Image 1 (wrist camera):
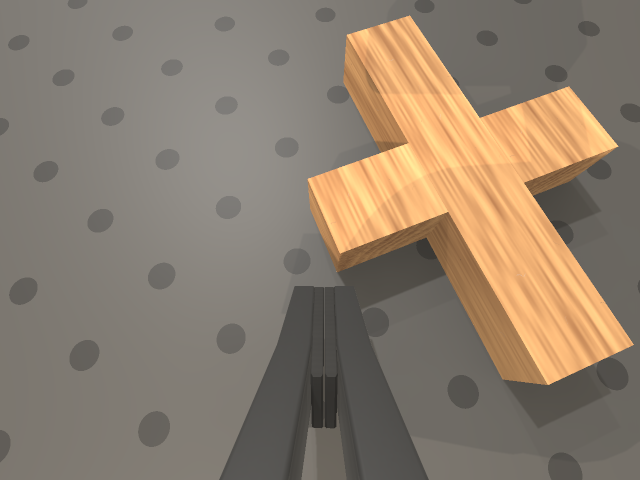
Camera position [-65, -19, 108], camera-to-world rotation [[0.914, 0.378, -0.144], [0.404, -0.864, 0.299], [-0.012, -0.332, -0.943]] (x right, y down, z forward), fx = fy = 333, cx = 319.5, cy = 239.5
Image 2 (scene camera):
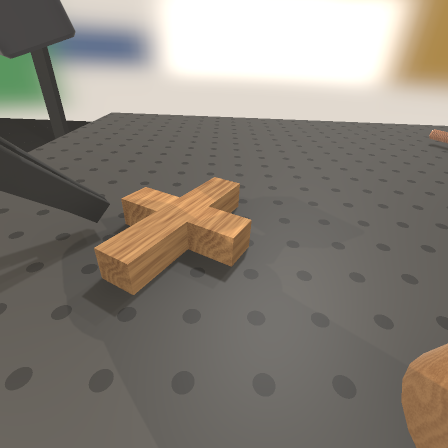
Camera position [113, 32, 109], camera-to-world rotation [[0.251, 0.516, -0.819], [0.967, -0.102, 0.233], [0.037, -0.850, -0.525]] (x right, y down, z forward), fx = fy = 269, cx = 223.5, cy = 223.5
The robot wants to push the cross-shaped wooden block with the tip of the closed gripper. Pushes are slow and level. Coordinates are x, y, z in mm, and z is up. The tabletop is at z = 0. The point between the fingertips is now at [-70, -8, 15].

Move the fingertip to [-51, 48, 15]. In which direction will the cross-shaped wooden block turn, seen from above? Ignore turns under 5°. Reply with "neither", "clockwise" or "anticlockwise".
clockwise

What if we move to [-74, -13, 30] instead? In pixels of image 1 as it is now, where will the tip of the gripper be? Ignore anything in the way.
[297, 315]

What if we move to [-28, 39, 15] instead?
[515, 222]

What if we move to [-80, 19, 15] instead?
[329, 216]

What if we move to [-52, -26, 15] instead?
[358, 408]

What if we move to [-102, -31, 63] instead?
[32, 324]
